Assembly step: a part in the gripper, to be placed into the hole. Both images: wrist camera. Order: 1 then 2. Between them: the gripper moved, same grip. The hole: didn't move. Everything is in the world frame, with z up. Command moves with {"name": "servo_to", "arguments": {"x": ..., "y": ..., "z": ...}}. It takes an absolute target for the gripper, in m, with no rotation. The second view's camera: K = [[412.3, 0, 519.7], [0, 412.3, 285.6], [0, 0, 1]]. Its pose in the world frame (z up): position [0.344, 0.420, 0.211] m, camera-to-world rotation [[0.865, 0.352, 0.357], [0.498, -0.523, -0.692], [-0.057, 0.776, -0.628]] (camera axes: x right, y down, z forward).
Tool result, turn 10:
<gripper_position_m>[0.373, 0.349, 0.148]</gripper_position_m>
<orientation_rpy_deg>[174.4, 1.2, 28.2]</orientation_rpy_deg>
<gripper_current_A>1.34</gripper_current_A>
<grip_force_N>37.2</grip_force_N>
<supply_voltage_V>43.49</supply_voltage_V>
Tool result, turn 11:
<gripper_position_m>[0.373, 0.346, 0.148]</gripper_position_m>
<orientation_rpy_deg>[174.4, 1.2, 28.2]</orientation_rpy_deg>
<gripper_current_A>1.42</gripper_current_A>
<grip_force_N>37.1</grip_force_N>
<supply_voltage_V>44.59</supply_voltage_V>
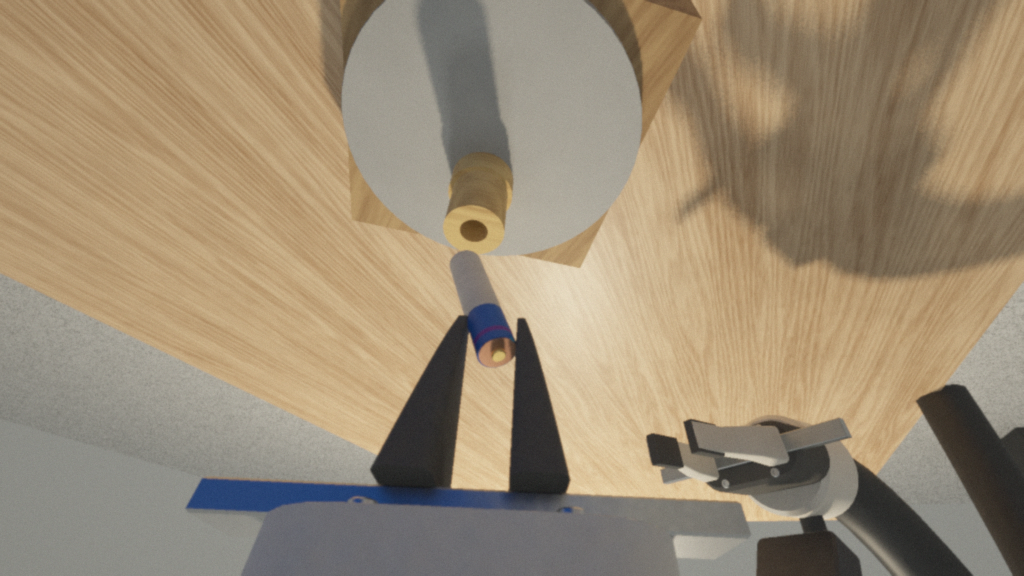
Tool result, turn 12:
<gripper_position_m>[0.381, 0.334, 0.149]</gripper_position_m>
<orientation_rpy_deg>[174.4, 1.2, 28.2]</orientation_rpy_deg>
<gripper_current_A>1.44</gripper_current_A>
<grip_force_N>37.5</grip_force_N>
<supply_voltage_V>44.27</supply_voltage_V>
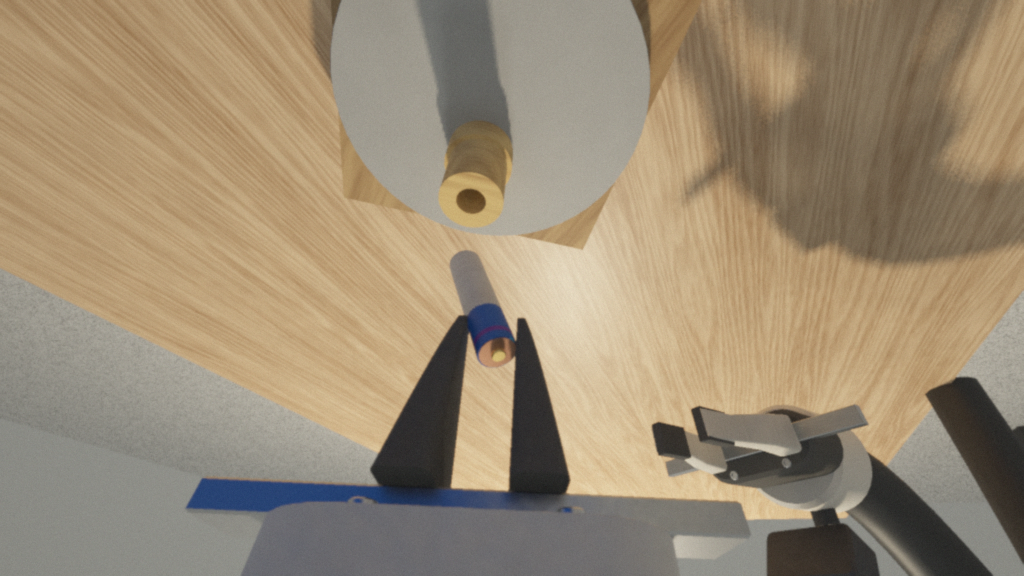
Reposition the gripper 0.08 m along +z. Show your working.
Now at [0.381, 0.334, 0.149]
Move by [0.000, 0.000, 0.080]
x: 0.381 + 0.000 = 0.381
y: 0.334 + 0.000 = 0.334
z: 0.149 + 0.080 = 0.229
=> {"name": "servo_to", "arguments": {"x": 0.381, "y": 0.334, "z": 0.229}}
